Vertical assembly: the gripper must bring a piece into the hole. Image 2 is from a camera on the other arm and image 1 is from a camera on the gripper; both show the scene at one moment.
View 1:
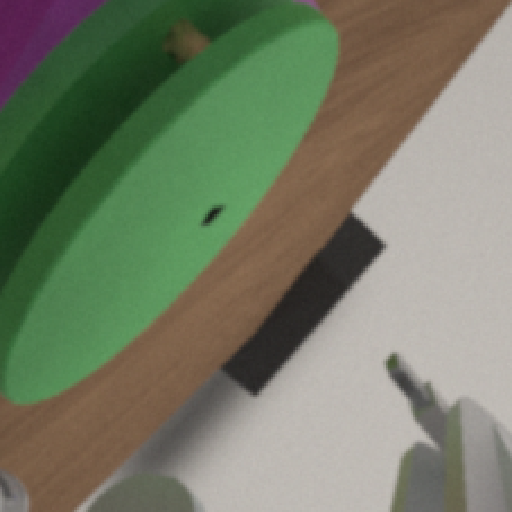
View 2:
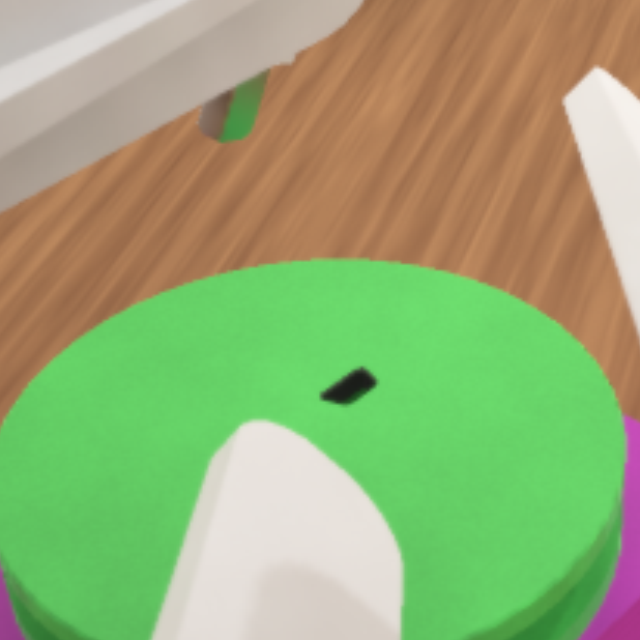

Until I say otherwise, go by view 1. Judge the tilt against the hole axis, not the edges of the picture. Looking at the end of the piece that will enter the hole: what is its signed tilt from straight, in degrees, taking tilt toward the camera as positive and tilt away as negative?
20°
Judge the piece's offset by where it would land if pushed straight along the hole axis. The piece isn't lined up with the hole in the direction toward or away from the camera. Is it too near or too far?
Too near
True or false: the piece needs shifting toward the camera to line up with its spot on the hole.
False
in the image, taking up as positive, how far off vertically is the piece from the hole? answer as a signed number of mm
+2 mm
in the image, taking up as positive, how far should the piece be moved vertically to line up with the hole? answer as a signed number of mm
-2 mm
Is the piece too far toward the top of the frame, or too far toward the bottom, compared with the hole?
Too far toward the top
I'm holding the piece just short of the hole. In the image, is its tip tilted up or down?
Up
